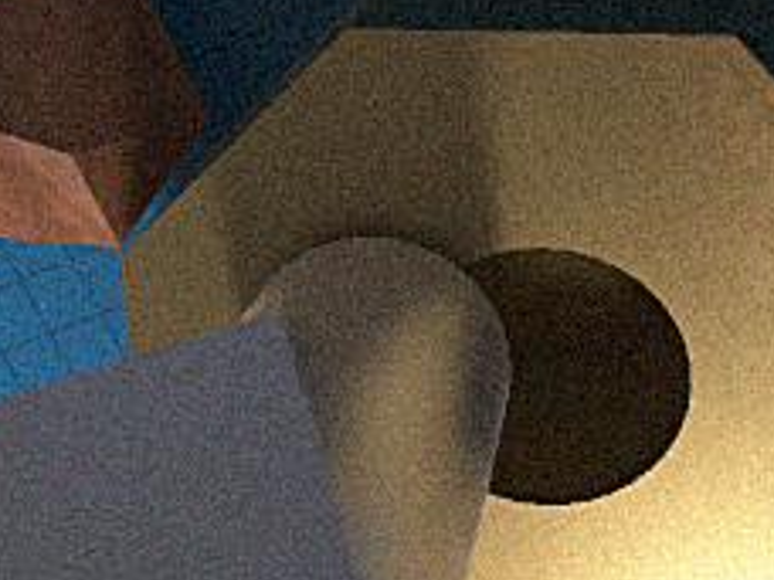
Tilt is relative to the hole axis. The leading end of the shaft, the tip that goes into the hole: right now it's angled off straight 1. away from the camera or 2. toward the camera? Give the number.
1

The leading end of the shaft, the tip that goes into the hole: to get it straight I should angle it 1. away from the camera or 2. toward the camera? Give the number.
2

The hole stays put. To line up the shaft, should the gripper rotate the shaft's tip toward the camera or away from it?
Rotate the tip 8° toward the camera.

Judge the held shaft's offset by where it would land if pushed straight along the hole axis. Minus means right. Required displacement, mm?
-17.7 mm
